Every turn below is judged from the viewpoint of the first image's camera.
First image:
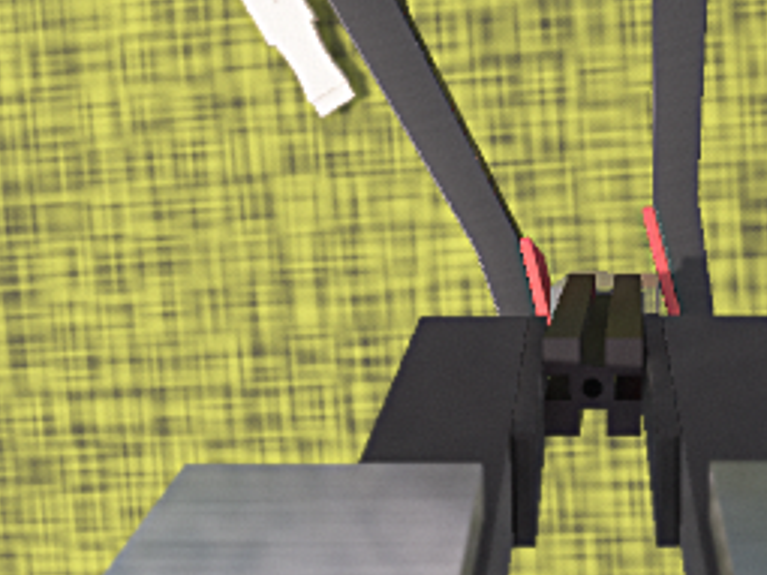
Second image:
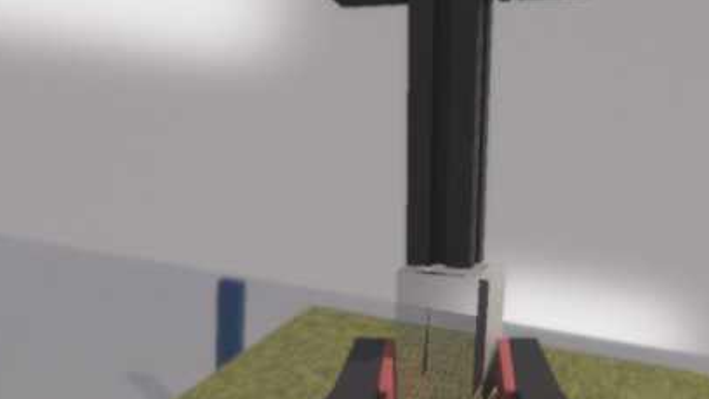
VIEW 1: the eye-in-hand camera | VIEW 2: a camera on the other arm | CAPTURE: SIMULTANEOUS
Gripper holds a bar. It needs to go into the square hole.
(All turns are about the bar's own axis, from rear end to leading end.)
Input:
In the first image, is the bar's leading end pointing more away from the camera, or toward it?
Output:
away
